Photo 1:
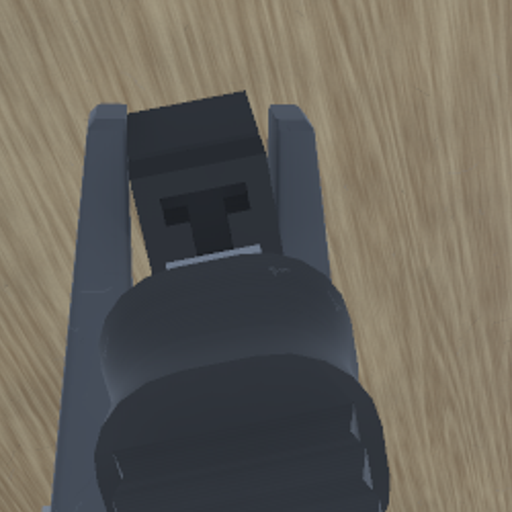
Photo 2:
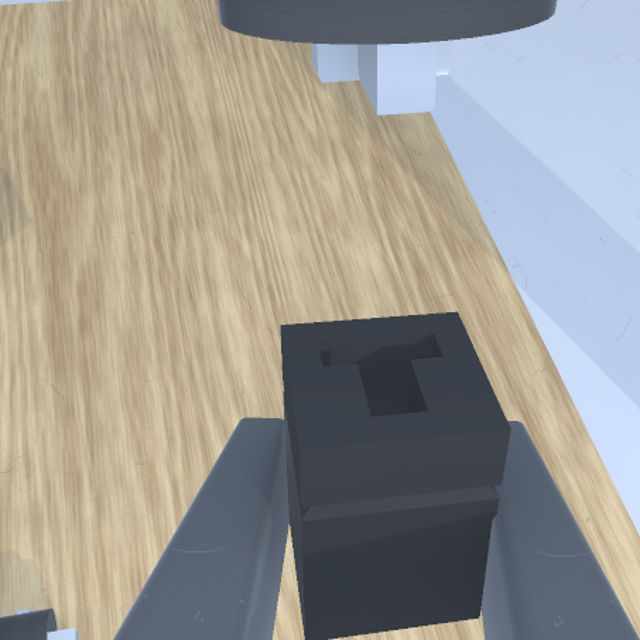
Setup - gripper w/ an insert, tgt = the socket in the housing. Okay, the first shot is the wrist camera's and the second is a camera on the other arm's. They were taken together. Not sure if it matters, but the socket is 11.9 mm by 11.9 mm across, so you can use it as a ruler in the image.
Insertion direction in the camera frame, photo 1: [-0.14, -0.55, 0.82]
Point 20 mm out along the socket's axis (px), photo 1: (223, 295)

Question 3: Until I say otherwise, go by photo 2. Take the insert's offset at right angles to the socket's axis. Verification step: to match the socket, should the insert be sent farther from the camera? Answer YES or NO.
NO

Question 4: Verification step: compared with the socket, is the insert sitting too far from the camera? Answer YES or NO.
YES
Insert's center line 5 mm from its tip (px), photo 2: (391, 24)
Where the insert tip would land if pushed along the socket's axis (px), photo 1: (204, 206)
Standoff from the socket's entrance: 26.4 mm
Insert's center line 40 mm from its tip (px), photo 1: (247, 495)
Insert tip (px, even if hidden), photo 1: (222, 293)
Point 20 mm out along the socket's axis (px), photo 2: (397, 180)

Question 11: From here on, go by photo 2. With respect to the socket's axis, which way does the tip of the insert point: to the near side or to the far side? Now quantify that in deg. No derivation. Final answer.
Far side, 1°

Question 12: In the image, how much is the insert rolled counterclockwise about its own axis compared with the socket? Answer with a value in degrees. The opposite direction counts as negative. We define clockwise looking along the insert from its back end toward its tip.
1

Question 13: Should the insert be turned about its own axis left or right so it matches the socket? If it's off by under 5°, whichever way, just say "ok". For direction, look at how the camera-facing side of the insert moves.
ok

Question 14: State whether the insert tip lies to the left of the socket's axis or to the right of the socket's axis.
Left

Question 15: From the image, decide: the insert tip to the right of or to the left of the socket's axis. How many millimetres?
Left, 0.9 mm
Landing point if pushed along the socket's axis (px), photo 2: (379, 351)
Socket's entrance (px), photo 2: (387, 373)
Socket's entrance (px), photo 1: (210, 230)
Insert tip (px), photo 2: (390, 88)

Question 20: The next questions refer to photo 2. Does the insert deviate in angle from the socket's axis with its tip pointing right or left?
Right

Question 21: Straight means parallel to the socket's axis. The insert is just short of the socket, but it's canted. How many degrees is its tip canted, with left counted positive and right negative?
-2°

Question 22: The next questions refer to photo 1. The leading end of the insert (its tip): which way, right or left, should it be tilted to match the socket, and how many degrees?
Left, 2°

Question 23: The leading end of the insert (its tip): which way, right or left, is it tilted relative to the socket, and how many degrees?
Right, 2°
